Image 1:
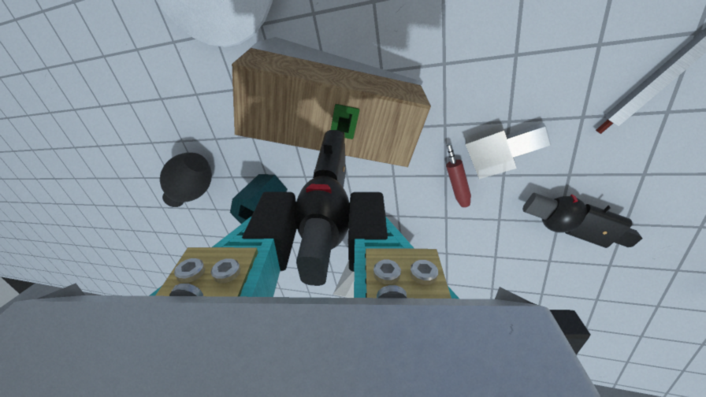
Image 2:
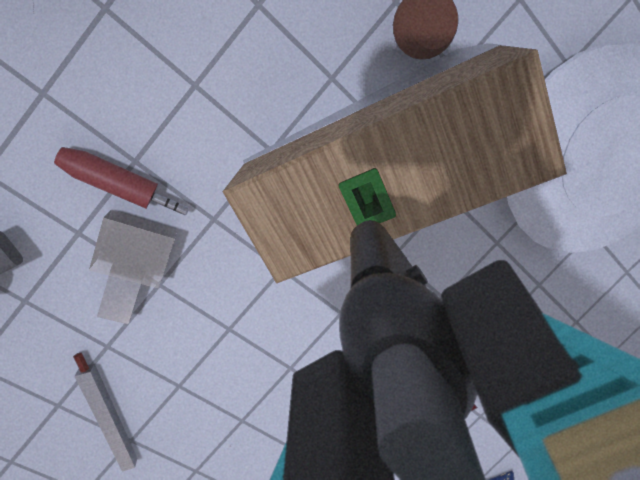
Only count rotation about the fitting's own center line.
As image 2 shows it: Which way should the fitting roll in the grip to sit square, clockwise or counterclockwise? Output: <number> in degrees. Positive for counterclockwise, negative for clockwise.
0
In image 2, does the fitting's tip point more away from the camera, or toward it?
away
